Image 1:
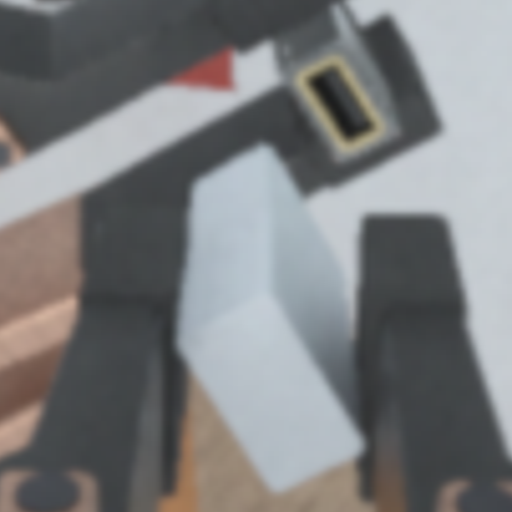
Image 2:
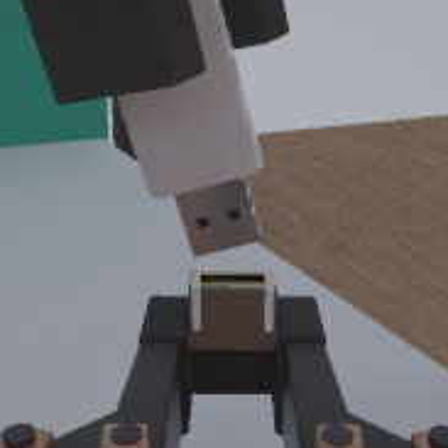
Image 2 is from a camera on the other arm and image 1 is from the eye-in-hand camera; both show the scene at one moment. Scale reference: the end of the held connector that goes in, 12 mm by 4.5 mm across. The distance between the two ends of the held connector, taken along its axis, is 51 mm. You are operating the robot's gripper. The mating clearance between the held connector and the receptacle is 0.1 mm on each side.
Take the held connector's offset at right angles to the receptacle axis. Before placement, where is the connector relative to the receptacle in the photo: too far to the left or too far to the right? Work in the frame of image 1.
It's too far to the left.
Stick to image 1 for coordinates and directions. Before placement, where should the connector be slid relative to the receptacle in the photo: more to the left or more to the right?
It should be slid more to the right.
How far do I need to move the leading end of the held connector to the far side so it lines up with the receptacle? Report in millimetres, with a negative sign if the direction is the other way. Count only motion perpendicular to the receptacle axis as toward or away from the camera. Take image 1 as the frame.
-3
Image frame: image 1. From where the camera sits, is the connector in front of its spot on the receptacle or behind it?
behind
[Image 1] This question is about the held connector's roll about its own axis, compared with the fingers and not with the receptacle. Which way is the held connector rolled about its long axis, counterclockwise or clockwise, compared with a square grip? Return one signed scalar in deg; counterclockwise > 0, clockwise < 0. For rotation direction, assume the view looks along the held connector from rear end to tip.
31
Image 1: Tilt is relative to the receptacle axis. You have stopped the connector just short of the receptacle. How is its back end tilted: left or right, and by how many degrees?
Left, 3°
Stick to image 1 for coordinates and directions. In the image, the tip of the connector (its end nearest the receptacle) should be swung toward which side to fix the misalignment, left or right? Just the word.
left
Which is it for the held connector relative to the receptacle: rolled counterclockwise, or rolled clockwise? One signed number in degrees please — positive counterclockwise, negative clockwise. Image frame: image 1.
-1
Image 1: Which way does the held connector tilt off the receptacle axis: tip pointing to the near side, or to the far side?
Far side
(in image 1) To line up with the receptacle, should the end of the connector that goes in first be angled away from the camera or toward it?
toward
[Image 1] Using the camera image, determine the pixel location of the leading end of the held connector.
(270, 192)
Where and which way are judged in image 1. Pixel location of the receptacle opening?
(341, 104)
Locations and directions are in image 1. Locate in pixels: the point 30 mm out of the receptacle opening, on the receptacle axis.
(381, 250)
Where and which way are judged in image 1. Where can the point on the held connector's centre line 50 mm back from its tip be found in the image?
(271, 390)
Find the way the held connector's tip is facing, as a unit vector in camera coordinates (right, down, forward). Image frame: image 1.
[0.01, -0.33, 0.95]
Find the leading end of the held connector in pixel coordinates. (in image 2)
(228, 245)
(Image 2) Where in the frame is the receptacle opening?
(232, 278)
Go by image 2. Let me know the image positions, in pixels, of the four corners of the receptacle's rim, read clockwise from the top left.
(201, 273), (264, 274), (265, 284), (200, 283)
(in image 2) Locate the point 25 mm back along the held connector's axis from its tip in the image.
(185, 103)
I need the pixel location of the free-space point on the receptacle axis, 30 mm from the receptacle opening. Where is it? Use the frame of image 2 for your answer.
(233, 123)
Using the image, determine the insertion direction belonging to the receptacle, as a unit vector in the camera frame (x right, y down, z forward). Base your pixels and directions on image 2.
[-0.01, 0.92, 0.39]
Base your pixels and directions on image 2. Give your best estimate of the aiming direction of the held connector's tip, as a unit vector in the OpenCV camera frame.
[0.27, 0.90, 0.34]
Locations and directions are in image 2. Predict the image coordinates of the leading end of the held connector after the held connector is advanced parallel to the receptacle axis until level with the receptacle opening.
(227, 304)
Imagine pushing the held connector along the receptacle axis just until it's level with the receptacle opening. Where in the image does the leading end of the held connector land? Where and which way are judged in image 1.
(260, 140)
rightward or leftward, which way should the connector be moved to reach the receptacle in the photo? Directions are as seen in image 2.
rightward
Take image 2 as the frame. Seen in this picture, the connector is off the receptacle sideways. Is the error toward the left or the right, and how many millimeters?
Toward the left, 1 mm
